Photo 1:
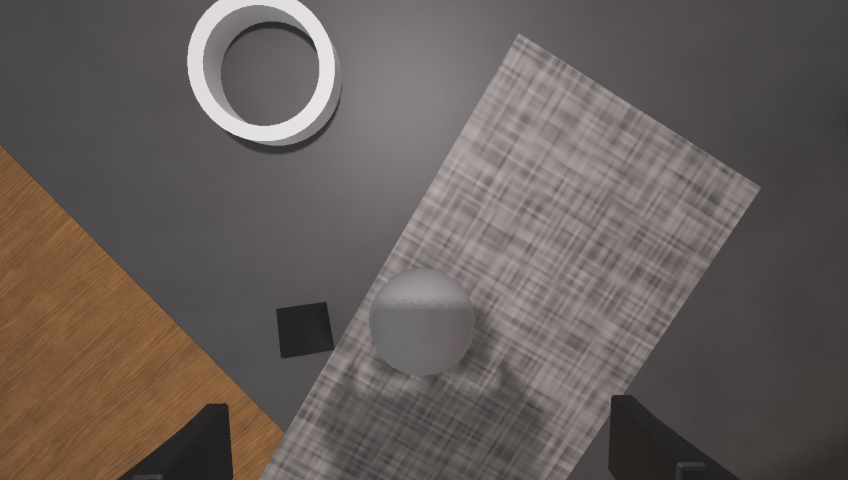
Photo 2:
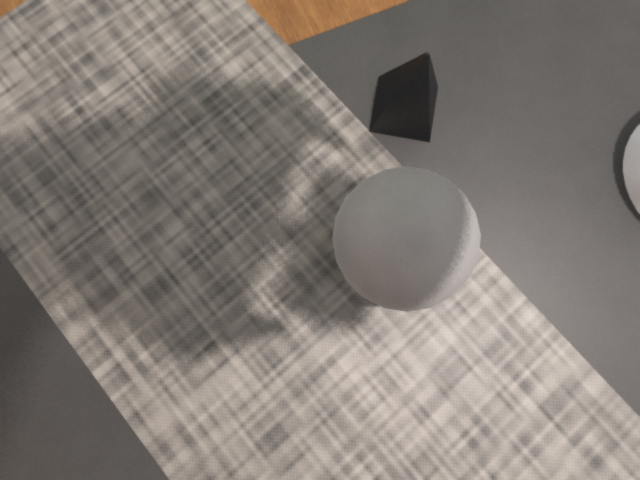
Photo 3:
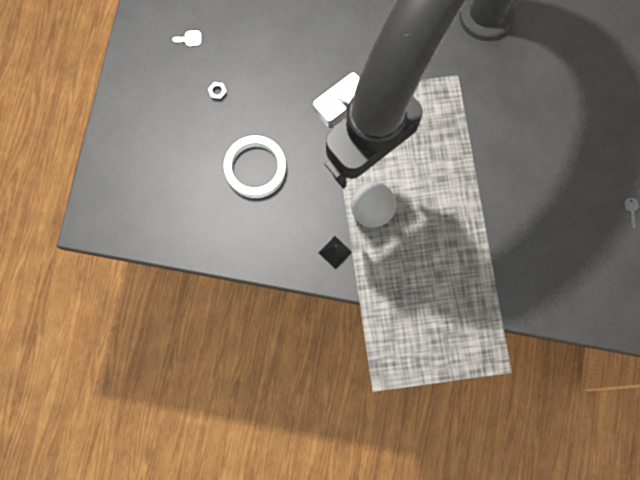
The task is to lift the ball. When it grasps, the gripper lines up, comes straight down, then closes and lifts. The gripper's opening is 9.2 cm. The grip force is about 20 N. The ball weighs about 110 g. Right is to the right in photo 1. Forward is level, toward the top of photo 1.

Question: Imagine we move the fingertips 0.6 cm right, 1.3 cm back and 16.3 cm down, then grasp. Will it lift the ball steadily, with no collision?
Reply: Yes.

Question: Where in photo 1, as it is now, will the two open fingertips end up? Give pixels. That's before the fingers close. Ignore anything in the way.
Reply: [358, 305] and [498, 303]

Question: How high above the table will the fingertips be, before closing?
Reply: 4.2 cm
